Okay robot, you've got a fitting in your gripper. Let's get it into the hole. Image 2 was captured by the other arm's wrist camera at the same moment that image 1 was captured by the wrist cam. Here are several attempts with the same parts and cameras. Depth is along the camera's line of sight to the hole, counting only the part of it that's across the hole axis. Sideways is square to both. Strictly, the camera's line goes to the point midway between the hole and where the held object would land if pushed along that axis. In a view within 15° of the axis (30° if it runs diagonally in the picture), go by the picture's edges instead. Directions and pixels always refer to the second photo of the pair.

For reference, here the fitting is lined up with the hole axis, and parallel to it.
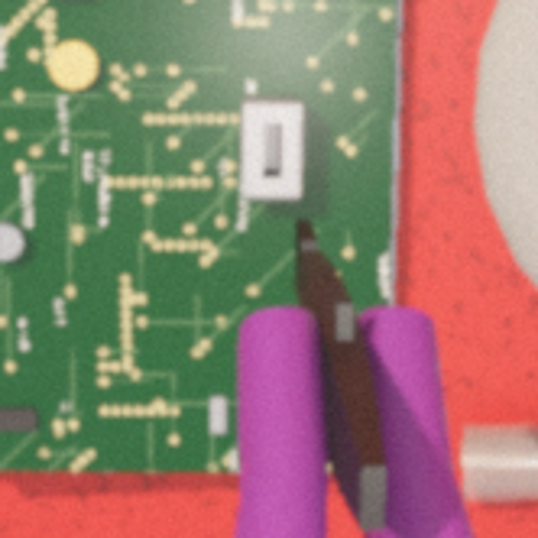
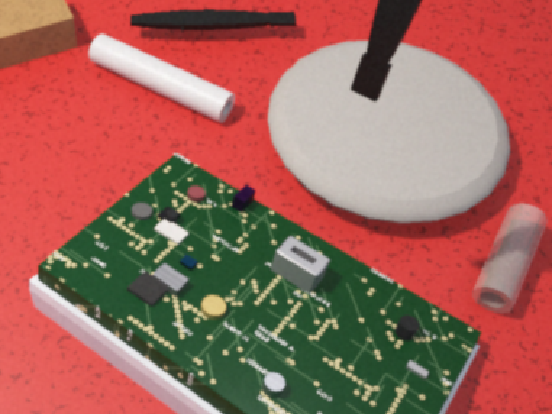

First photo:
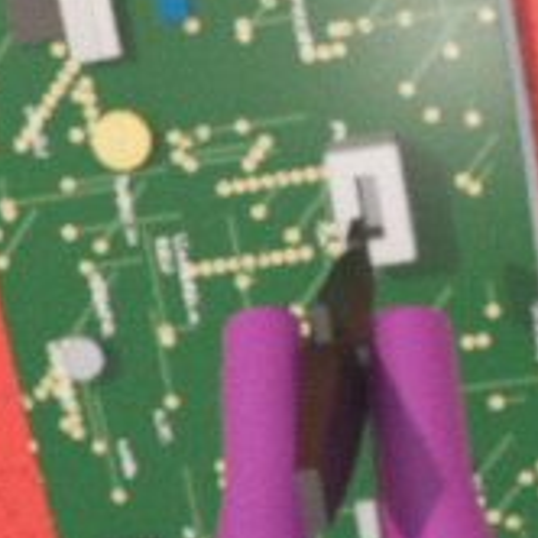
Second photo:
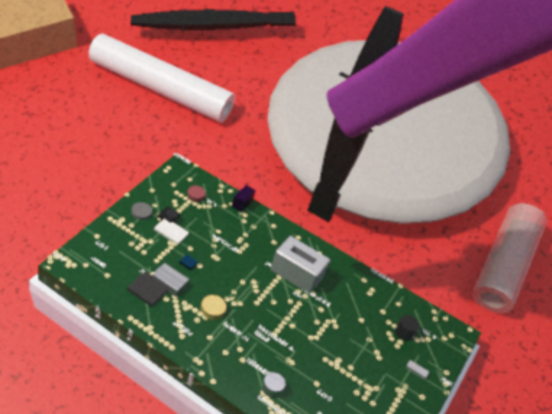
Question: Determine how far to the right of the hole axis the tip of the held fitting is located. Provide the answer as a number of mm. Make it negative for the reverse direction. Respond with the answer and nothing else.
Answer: 0.2
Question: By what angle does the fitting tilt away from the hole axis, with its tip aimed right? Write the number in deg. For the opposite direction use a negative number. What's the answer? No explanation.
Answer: 1
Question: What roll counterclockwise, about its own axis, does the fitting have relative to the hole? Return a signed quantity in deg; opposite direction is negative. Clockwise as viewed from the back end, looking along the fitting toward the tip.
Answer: 0
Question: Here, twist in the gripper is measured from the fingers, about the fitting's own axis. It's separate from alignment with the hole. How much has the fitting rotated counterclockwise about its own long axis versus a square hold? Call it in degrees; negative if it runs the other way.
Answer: 11
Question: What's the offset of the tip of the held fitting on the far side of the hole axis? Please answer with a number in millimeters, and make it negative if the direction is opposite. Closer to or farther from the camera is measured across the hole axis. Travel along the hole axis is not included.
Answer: -0.2
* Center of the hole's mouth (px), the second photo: (303, 254)
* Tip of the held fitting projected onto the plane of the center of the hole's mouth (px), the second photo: (304, 255)

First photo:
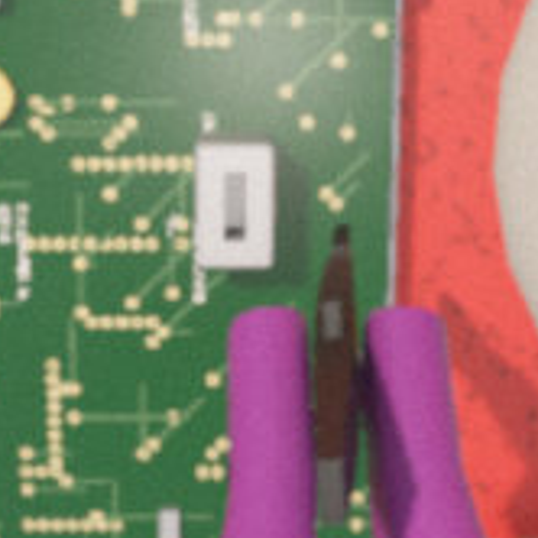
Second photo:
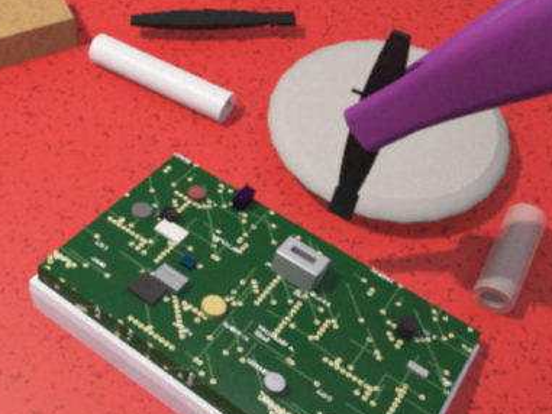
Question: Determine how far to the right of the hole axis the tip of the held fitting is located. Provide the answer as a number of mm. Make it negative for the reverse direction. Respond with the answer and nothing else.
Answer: 6.2
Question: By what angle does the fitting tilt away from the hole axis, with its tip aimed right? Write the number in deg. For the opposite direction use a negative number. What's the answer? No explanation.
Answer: 2
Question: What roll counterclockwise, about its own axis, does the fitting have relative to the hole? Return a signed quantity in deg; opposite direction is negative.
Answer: 5
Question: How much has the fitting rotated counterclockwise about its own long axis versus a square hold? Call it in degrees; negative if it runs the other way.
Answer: 5
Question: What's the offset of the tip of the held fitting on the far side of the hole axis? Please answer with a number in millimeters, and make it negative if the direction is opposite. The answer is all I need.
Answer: 11.7
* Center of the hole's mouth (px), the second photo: (303, 254)
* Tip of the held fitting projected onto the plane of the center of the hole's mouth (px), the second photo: (329, 239)

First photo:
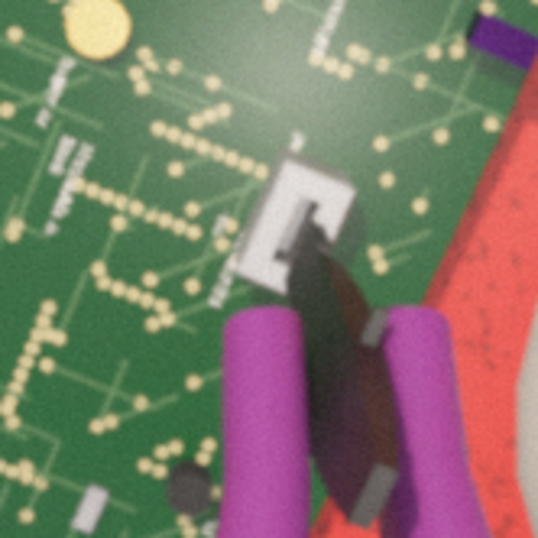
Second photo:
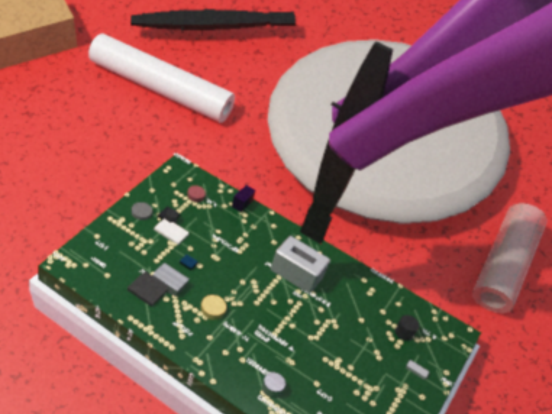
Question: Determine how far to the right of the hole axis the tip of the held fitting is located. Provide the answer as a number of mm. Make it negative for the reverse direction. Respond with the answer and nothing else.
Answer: 0.3
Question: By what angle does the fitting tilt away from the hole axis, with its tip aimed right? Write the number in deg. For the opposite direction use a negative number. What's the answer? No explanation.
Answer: 0
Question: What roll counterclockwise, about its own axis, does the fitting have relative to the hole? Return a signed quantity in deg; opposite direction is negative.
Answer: 0
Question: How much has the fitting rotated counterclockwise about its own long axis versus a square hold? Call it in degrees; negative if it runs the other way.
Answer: -23
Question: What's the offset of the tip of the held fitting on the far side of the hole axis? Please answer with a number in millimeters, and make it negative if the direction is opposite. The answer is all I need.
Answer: 0.4
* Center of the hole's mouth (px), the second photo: (303, 254)
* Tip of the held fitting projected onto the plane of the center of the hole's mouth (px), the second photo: (304, 254)

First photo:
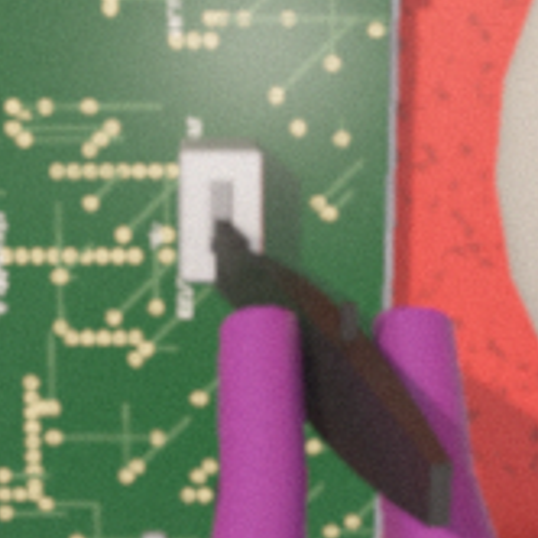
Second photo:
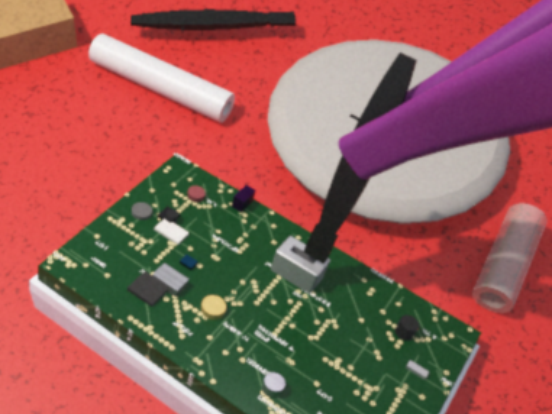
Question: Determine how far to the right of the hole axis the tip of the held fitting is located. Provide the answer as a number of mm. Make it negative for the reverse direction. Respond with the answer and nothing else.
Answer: 3.6
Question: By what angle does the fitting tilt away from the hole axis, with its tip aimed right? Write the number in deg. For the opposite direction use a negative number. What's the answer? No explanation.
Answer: -3
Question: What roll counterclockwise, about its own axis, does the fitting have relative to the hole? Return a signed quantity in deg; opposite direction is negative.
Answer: 0
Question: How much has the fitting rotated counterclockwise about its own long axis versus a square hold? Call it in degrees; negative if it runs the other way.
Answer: 0
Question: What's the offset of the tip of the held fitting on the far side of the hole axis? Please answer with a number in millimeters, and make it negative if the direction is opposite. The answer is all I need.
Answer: -1.0
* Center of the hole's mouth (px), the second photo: (303, 254)
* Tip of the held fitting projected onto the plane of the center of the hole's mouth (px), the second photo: (312, 260)

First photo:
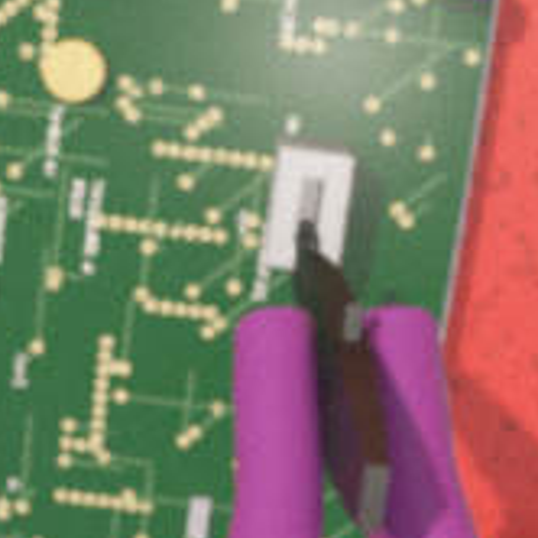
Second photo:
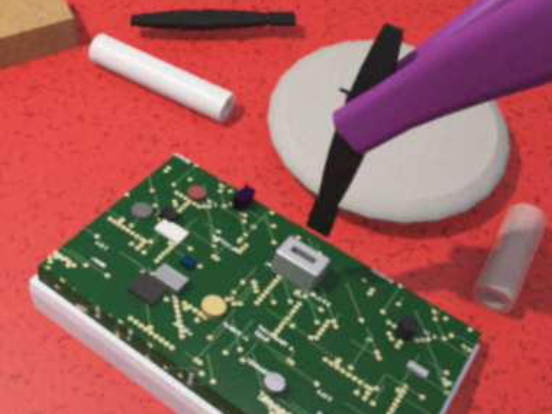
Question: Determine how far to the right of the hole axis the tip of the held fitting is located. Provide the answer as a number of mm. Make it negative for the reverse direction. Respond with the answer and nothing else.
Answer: 1.4
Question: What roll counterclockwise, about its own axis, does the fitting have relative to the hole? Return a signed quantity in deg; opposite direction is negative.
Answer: 1
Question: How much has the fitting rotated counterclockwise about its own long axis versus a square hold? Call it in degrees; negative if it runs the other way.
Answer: -6
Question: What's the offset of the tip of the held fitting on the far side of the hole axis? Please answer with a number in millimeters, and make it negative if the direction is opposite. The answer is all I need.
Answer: -1.5
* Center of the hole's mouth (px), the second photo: (303, 254)
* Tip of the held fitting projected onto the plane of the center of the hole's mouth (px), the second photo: (306, 259)
